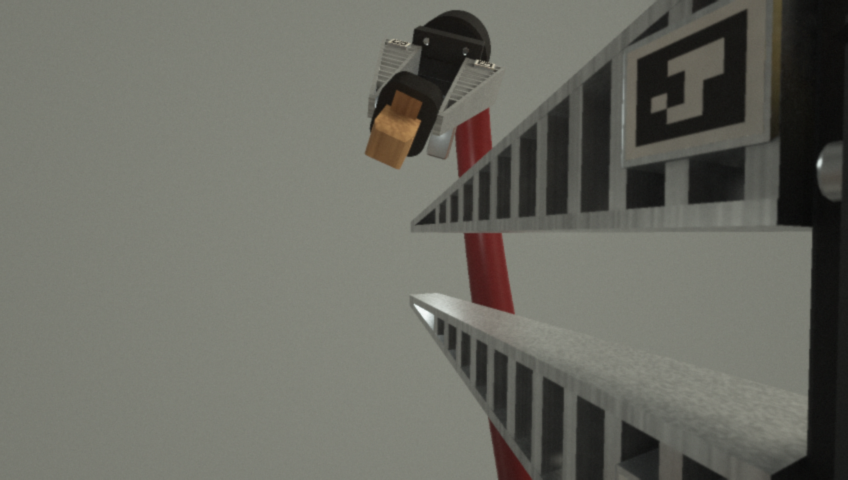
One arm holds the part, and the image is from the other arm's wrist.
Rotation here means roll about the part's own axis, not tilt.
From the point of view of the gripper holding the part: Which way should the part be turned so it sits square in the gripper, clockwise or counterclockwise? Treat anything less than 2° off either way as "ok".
Clockwise
